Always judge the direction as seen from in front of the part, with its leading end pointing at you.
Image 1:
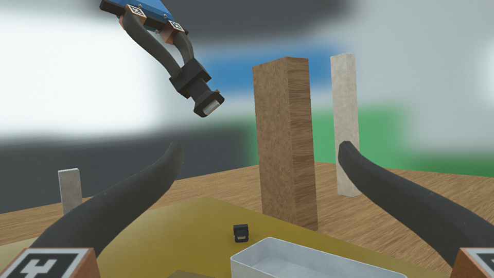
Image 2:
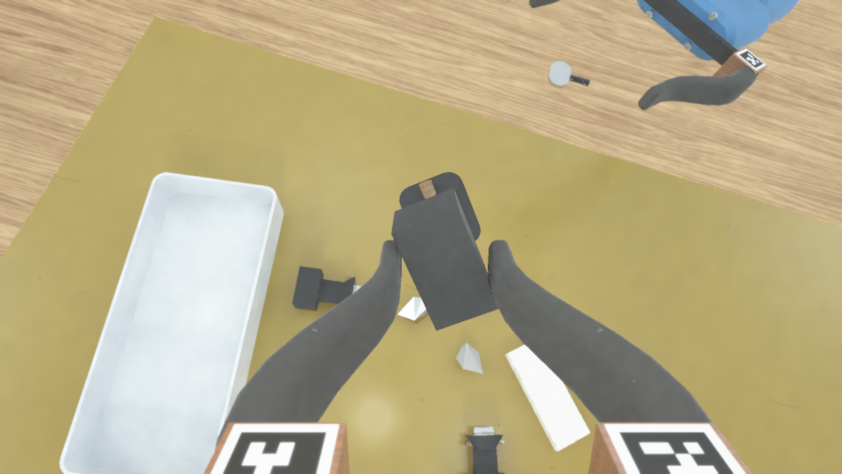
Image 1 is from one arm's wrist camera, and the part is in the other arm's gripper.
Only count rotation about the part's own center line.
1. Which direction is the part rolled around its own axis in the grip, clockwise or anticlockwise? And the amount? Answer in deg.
clockwise, 22.3°

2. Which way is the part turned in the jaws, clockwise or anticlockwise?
clockwise

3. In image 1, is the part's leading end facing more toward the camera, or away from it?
toward
